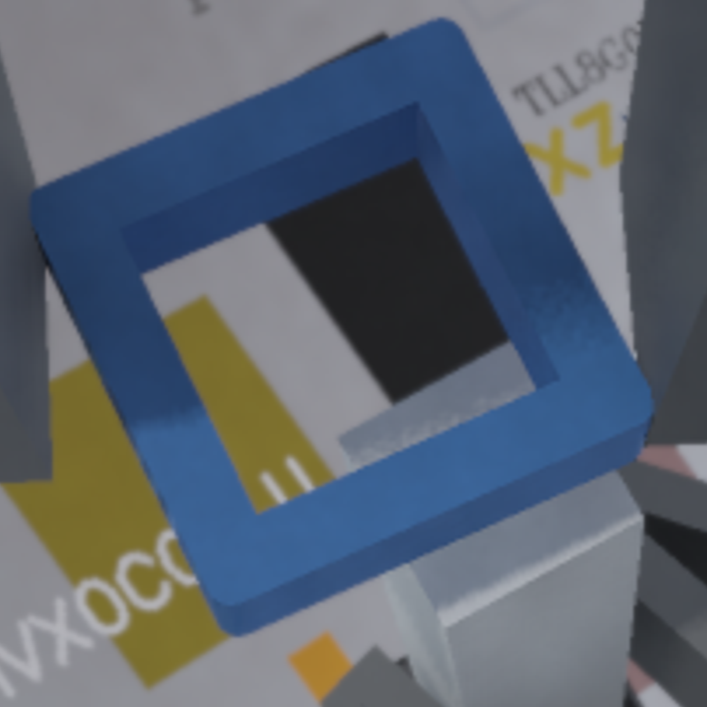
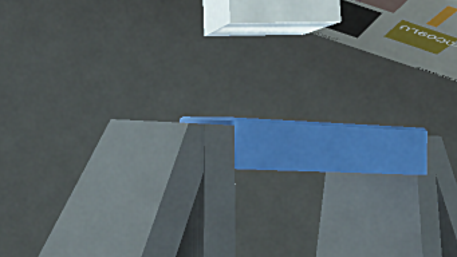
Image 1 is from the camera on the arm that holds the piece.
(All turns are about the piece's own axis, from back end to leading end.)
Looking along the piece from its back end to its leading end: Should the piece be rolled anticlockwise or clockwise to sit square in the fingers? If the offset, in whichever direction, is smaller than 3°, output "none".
clockwise
